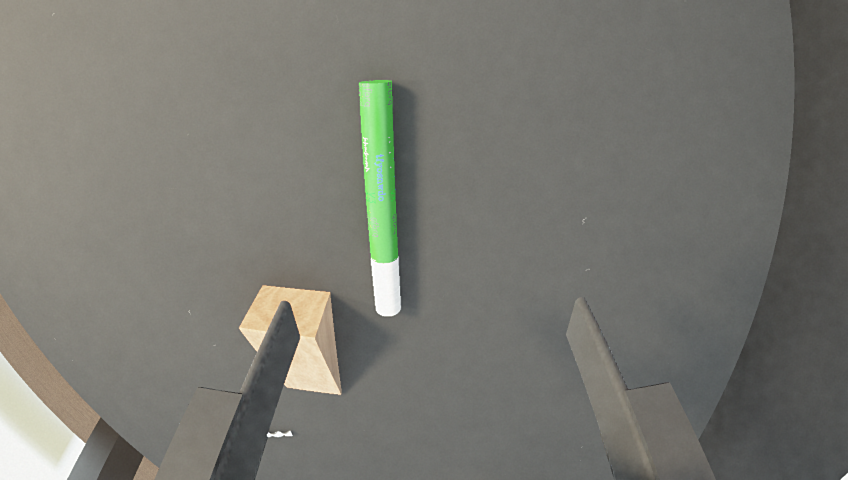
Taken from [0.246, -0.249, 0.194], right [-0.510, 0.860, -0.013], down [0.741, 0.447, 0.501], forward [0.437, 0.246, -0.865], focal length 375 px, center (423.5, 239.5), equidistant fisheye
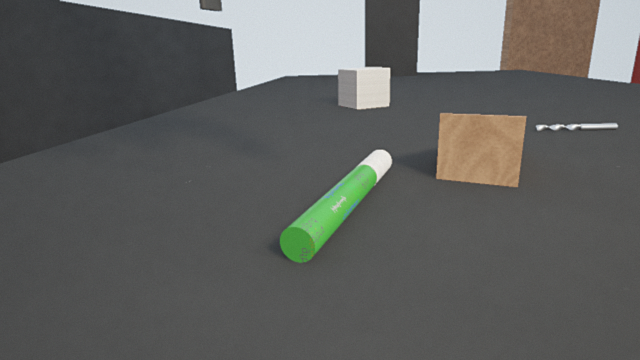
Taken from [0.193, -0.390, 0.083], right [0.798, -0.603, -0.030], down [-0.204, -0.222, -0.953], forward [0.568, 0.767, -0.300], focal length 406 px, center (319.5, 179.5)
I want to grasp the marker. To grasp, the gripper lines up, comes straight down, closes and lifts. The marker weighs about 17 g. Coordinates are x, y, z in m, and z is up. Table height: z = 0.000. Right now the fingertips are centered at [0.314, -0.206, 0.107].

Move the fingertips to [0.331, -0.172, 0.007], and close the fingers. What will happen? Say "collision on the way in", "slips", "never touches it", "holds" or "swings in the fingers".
collision on the way in
